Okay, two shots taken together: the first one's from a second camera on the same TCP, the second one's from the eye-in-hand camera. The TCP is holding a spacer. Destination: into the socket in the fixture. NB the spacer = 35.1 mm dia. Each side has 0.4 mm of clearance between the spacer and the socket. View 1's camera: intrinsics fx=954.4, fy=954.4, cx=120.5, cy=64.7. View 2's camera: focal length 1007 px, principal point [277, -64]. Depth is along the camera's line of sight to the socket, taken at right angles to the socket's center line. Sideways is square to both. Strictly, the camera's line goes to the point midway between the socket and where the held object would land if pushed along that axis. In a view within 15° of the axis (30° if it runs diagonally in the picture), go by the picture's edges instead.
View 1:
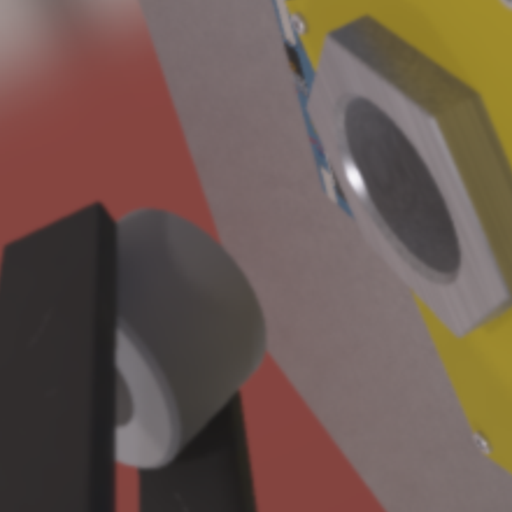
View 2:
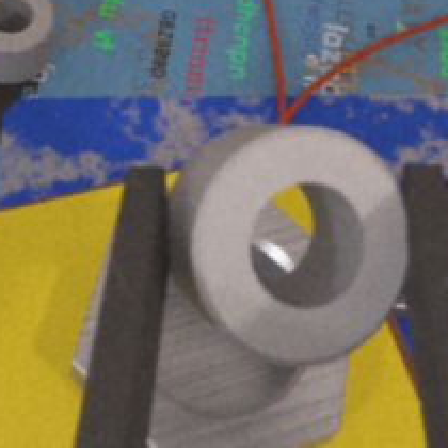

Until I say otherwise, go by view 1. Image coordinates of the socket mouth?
[392, 188]
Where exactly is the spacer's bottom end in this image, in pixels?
[183, 295]
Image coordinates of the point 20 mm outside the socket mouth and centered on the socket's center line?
[298, 236]
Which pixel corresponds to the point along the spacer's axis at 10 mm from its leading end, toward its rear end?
[147, 327]
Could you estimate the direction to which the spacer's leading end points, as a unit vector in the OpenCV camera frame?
[0.66, -0.39, 0.65]
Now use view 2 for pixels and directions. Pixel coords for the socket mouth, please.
[223, 317]
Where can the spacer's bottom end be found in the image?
[262, 226]
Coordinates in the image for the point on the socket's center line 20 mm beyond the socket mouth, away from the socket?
[239, 279]
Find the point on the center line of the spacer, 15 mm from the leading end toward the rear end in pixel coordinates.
[289, 237]
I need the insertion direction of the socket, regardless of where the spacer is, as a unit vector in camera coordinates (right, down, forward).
[-0.19, 0.64, 0.74]
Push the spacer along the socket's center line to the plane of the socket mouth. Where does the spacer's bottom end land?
[223, 317]
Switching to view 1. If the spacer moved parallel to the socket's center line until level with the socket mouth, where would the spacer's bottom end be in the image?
[392, 188]
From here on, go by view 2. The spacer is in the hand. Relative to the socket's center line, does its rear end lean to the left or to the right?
Right
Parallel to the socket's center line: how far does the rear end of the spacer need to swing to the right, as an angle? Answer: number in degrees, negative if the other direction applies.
-18
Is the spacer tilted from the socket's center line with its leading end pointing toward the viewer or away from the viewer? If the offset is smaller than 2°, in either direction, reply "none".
Away
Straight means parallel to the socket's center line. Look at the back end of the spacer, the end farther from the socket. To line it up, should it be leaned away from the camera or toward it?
Away
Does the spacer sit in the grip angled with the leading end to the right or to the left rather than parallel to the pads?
Left
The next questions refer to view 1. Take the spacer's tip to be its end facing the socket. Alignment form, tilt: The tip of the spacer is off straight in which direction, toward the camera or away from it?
The tip is off straight by 29° away from the camera.
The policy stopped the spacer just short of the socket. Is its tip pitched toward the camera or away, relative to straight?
Its tip is pitched away from the camera.
